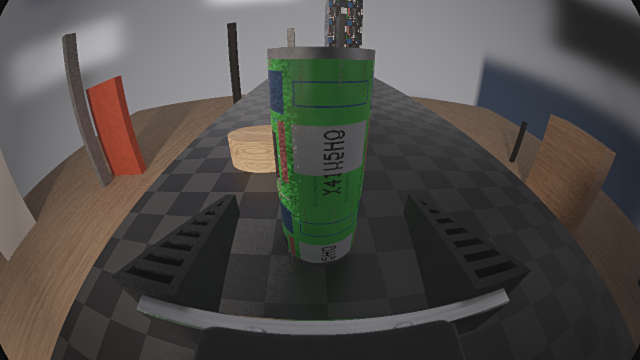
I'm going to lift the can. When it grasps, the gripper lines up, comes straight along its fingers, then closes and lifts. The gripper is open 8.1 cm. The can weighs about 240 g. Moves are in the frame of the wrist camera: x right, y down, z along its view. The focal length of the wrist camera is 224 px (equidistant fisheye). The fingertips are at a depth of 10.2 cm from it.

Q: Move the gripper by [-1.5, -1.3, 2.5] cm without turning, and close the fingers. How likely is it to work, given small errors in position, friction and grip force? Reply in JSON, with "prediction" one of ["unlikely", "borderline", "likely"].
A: {"prediction": "borderline"}
